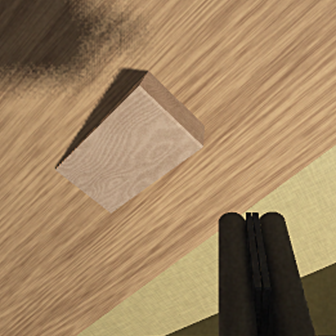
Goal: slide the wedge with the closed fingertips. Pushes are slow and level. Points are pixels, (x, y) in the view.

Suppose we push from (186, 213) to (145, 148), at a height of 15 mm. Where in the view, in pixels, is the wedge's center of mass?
(139, 141)

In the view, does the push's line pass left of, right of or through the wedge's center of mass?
Through it

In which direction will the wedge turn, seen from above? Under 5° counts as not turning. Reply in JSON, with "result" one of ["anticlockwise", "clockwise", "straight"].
{"result": "straight"}
